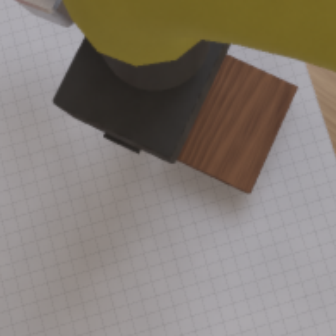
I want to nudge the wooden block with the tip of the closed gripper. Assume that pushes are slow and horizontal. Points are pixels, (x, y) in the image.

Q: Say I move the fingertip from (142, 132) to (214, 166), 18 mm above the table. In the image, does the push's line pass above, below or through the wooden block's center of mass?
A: Below it

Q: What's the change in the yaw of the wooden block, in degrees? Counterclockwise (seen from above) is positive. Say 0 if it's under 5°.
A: 34
